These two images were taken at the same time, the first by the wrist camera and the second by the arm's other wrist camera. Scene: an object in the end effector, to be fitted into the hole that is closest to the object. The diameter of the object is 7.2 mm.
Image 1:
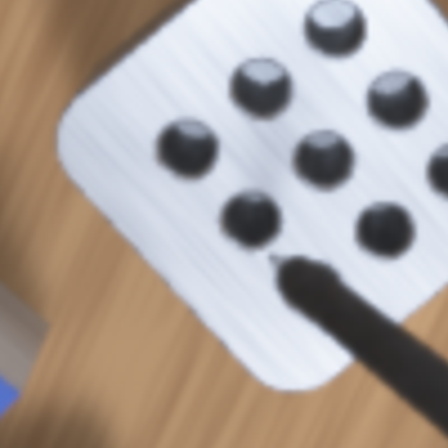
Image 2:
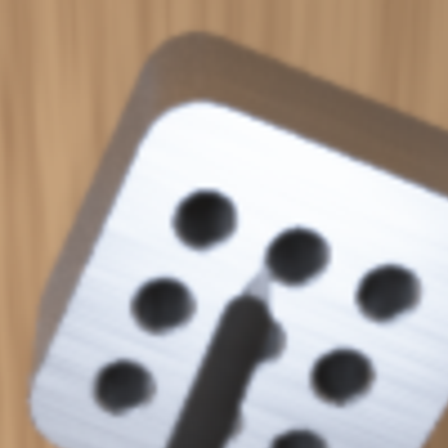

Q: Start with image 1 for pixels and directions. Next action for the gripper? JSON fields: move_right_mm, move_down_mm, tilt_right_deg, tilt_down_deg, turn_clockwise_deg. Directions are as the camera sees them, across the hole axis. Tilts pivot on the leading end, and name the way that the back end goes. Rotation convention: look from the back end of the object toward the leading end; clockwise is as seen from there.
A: {"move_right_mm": -2.7, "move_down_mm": -4.1, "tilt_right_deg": -16, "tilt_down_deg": 0, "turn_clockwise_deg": 0}
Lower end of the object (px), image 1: [269, 255]
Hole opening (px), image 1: [250, 221]
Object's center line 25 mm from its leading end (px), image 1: [317, 294]
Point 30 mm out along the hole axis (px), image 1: [246, 270]
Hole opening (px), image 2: [297, 257]
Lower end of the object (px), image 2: [270, 259]
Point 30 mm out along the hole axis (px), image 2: [312, 344]
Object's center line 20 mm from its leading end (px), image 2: [240, 333]
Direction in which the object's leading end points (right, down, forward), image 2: [0.32, -0.63, 0.71]
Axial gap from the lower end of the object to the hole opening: 6.3 mm
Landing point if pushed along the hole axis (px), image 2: [268, 242]
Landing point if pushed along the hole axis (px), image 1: [269, 245]
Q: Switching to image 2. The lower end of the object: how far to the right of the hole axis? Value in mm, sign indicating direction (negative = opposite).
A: -3.8
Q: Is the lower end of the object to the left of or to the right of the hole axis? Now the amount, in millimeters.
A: 3.8 mm left
